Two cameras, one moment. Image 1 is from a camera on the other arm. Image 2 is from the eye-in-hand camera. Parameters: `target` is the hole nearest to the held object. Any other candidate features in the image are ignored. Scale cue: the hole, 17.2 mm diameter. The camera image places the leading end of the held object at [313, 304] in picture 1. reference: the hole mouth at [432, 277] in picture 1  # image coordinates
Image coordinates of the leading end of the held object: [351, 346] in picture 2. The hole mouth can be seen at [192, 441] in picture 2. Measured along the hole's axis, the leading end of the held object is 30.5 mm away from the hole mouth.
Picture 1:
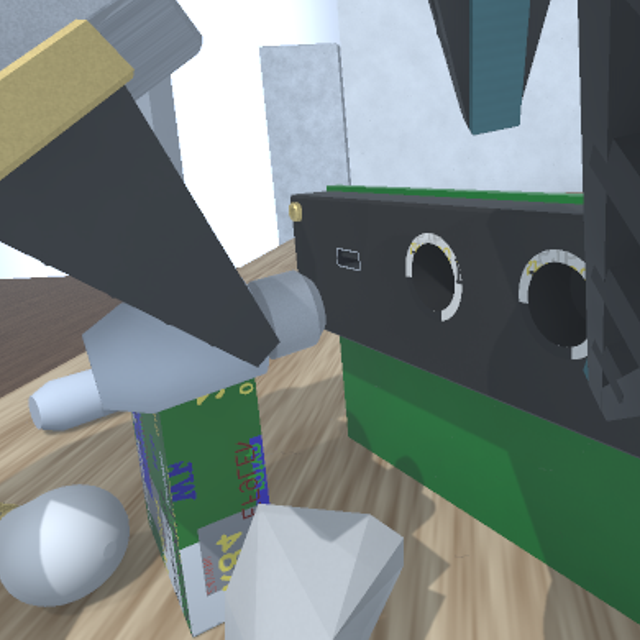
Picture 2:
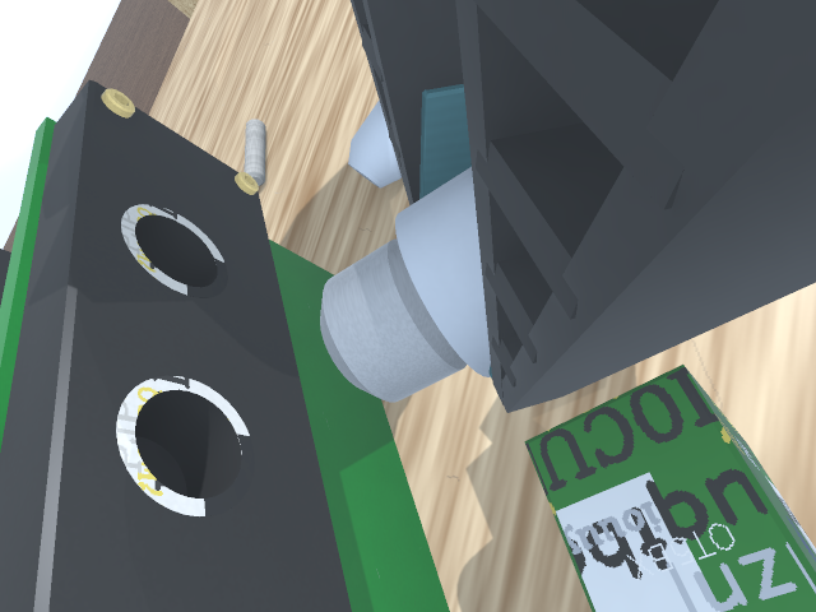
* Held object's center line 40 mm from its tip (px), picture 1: [103, 368]
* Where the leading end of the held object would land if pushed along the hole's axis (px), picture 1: [424, 278]
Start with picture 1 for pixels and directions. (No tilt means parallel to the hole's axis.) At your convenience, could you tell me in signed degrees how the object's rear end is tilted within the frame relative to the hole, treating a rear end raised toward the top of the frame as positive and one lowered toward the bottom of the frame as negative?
-4°
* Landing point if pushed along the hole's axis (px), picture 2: [199, 463]
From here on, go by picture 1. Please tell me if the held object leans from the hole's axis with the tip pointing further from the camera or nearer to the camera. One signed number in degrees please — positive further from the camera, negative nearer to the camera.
-7
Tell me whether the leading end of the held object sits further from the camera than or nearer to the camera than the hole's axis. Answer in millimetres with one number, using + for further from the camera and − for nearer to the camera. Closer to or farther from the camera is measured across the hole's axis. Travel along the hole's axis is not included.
+3.5
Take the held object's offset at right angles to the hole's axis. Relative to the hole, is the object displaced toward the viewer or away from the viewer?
Away from the viewer
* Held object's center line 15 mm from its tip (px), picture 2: [456, 288]
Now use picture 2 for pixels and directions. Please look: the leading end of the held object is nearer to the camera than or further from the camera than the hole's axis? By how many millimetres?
Nearer, 1.5 mm
